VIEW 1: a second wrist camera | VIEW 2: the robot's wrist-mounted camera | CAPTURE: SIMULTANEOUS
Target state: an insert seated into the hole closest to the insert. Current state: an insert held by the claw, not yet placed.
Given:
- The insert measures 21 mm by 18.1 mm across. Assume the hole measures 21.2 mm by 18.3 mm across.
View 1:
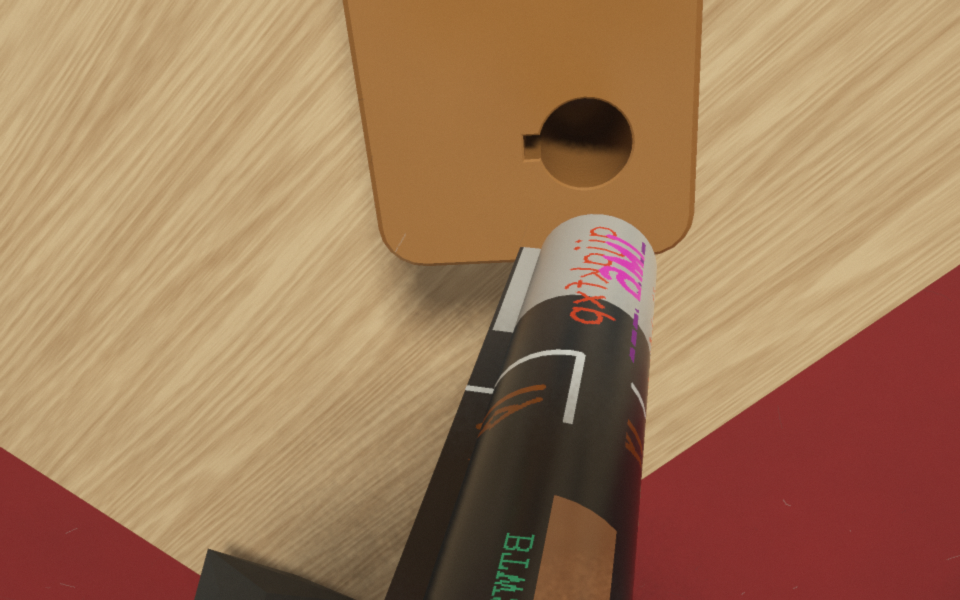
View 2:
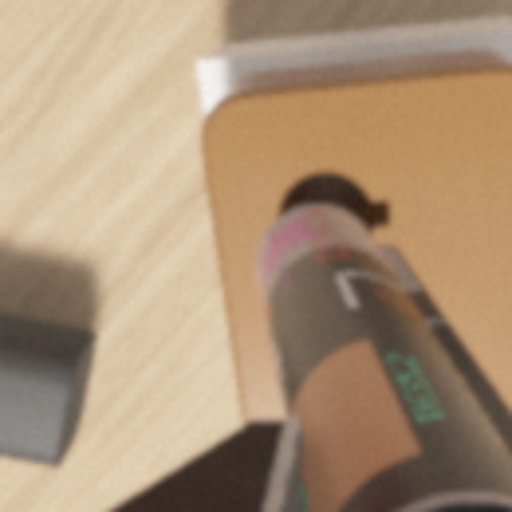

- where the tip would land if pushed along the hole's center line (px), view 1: x=585, y=164
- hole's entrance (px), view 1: x=585, y=144
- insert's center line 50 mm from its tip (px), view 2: x=366, y=386
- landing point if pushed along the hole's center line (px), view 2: x=324, y=198
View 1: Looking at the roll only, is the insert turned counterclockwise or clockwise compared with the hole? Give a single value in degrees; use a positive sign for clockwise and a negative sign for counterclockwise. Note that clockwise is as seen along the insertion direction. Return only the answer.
5
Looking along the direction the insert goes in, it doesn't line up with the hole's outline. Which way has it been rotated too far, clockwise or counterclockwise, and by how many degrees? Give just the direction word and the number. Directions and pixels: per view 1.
clockwise 5
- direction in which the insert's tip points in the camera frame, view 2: [-0.21, -0.24, 0.95]
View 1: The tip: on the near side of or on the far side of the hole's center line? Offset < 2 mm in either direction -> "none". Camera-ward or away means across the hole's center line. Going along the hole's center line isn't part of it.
far side
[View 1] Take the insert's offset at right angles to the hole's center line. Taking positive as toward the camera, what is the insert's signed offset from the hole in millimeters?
-4.1 mm
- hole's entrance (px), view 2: x=326, y=219
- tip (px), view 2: x=316, y=263
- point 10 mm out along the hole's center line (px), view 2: x=325, y=232
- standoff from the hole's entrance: 44.1 mm
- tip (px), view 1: x=596, y=268
